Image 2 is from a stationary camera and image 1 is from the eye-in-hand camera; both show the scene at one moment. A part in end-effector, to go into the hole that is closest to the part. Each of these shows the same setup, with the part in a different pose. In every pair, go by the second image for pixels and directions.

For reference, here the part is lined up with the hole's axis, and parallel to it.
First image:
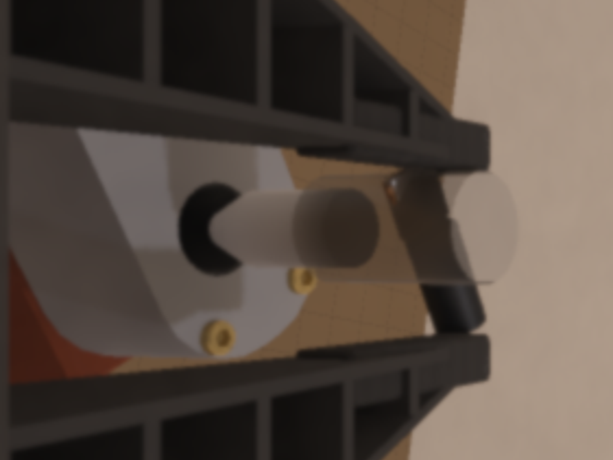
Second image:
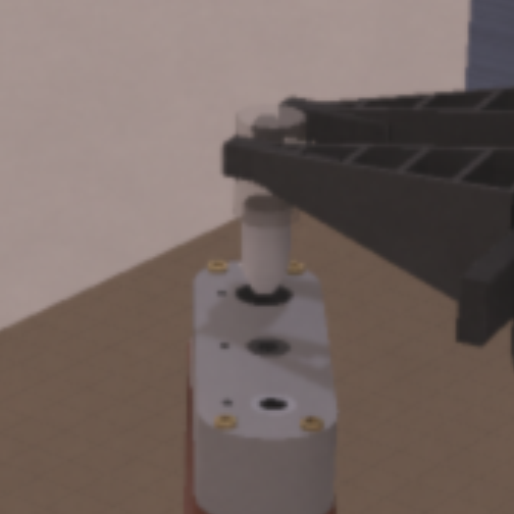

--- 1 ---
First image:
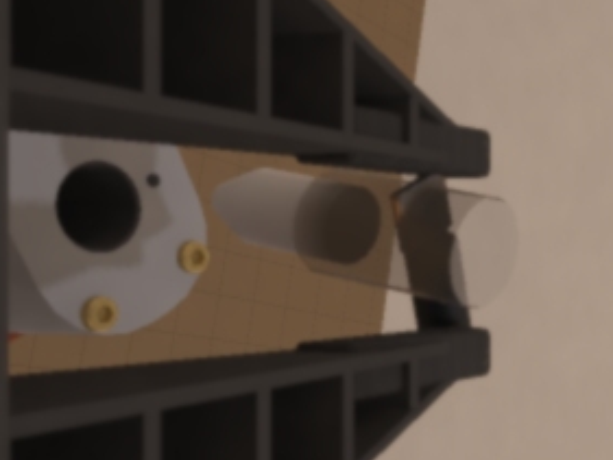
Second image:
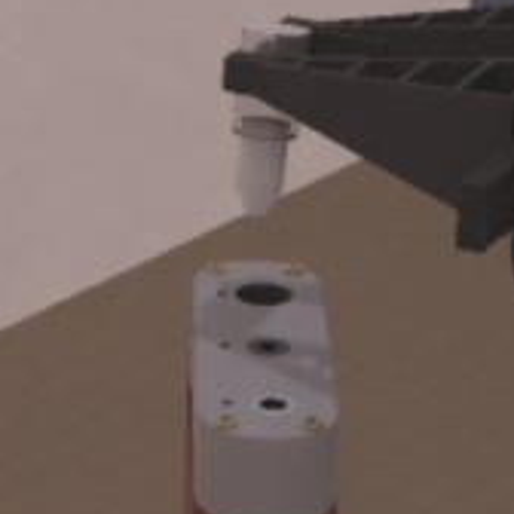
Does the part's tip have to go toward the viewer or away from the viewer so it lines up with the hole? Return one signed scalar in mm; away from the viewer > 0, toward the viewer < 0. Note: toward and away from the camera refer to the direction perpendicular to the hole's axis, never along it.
0.0

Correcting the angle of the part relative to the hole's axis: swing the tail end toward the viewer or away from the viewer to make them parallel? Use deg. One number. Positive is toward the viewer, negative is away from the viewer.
10

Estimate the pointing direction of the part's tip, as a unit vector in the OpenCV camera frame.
[-0.08, 0.97, 0.25]

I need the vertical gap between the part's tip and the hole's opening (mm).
19.1 mm

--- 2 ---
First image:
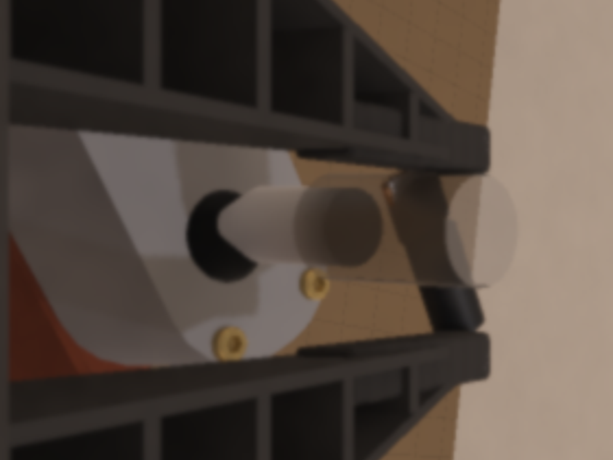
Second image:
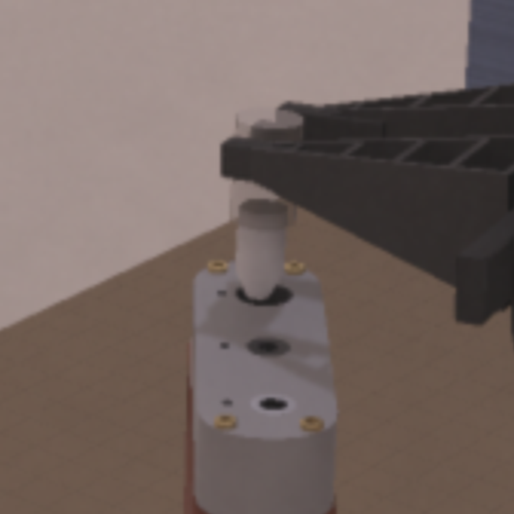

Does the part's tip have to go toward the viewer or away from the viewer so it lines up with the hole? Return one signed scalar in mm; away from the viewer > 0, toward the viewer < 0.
1.3

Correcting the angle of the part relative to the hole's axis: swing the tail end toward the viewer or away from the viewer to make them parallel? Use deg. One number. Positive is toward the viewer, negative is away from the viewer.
3

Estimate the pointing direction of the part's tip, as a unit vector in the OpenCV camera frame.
[-0.03, 0.94, 0.35]

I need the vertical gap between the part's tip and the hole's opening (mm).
0.3 mm

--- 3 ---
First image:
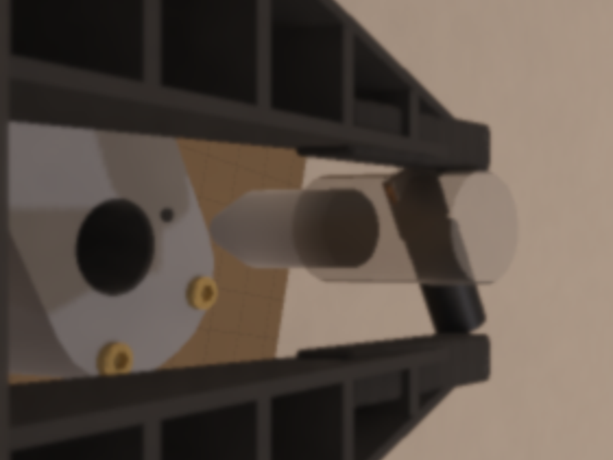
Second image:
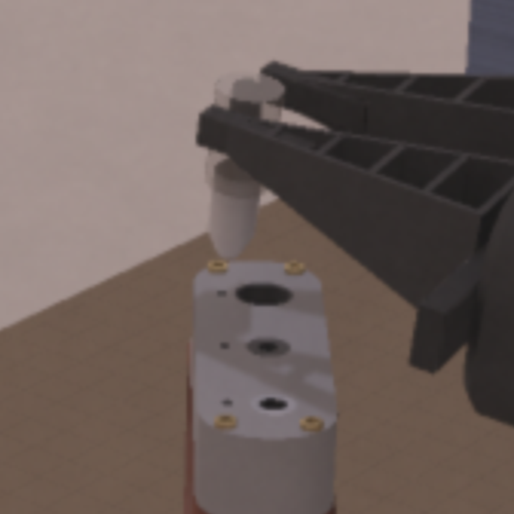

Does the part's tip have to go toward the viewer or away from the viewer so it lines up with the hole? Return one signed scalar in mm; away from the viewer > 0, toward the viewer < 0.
-0.8

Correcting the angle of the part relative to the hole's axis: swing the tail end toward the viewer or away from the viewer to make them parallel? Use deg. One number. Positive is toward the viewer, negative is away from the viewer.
-6

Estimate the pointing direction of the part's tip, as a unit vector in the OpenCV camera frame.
[-0.07, 0.86, 0.50]

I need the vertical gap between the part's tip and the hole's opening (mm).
9.1 mm

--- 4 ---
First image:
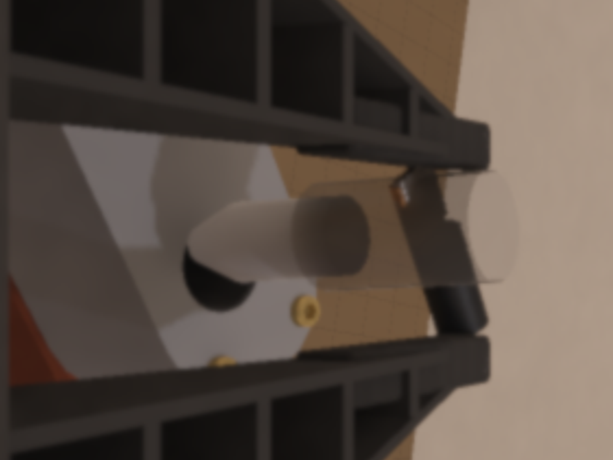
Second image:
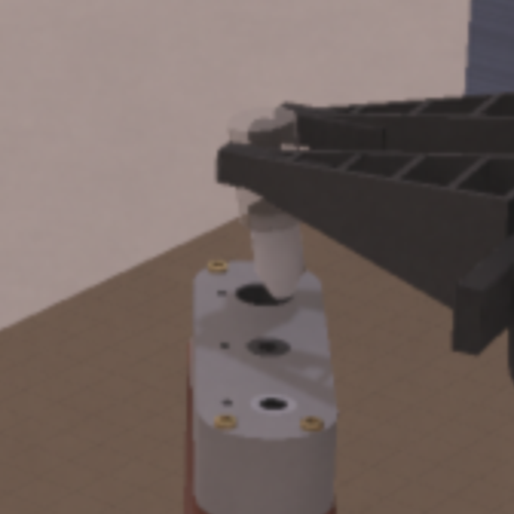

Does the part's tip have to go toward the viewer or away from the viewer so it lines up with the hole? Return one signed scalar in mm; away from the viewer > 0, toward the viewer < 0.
5.0

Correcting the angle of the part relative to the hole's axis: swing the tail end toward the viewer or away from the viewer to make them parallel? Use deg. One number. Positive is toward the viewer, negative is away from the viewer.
0

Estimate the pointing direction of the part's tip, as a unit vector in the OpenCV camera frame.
[0.16, 0.91, 0.37]

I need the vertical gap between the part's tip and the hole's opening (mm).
2.5 mm
